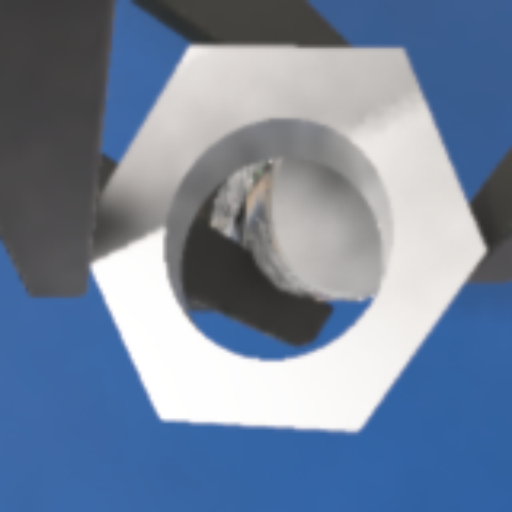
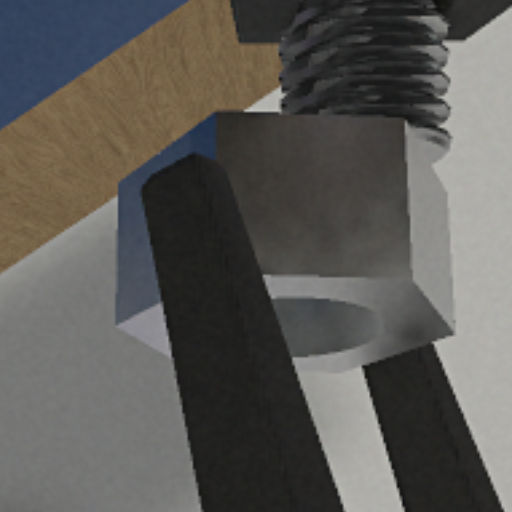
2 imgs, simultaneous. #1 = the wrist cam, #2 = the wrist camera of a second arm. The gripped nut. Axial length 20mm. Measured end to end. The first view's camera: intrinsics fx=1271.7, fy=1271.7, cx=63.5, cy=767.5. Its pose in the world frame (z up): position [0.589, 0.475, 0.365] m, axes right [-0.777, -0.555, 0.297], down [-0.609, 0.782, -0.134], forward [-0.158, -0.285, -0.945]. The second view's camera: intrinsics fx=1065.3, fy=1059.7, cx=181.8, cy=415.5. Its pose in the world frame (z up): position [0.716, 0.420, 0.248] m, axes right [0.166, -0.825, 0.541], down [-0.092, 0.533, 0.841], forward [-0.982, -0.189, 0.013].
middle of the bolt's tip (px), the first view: (357, 201)
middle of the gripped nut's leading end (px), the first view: (280, 266)
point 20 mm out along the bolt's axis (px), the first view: (400, 186)
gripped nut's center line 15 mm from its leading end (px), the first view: (277, 249)
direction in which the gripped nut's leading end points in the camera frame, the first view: [0.18, -0.25, 0.95]
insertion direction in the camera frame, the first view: [-0.02, -0.34, 0.94]
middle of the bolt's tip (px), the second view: (365, 158)
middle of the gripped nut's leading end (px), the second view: (284, 185)
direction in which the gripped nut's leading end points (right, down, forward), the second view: [0.00, -0.97, 0.24]
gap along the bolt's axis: 4.7 mm
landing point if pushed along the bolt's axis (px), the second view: (283, 150)
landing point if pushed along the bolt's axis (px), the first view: (273, 267)
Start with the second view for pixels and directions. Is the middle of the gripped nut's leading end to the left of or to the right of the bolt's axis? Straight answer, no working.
left
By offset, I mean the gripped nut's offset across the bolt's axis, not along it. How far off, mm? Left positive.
11.0 mm
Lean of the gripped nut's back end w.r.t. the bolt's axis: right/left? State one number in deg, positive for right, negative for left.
0.4
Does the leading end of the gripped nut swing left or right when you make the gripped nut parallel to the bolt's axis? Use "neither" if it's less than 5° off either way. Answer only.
neither
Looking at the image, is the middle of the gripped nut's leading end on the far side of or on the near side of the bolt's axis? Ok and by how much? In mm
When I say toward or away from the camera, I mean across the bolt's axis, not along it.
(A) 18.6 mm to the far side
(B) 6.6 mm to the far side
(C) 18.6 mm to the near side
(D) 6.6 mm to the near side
D
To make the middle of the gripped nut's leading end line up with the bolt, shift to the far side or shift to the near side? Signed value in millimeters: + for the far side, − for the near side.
6.6
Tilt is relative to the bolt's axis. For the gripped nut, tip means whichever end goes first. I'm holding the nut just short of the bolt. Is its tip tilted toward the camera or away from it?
Away from the camera.
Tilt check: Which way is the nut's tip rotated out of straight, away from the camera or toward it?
The tip is rotated 12.9° away from the camera.
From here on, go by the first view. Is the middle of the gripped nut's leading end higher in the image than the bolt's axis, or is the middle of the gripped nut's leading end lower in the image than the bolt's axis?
lower
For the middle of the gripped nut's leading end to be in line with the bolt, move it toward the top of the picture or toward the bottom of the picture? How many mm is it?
7.8 mm up
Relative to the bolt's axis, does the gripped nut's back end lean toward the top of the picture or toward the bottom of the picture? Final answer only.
up
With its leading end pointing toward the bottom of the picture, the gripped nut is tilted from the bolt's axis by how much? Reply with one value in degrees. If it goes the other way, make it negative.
5.1
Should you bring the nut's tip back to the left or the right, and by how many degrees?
The left, 11.9°
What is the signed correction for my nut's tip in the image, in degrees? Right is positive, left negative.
-11.9°
